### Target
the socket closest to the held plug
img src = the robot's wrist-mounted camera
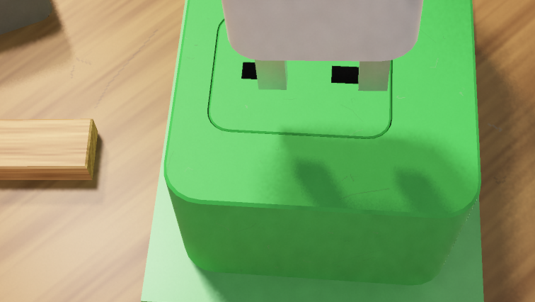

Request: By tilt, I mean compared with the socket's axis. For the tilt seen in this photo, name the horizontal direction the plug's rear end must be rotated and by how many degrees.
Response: Right, 3°

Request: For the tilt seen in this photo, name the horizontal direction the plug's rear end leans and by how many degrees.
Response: Left, 3°

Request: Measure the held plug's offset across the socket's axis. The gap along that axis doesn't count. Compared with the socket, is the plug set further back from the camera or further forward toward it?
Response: Further forward

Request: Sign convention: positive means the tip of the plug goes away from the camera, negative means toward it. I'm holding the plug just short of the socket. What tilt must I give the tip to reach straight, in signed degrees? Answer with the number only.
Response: 3

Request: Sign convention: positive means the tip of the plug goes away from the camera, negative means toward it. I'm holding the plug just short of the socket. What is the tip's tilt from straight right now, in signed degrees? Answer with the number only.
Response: -3

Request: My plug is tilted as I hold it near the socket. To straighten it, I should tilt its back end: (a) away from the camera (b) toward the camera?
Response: b

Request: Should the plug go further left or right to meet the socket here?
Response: left

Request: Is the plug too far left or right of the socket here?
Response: right

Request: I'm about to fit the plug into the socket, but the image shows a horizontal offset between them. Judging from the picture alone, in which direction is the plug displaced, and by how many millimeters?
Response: Right, 5.1 mm.
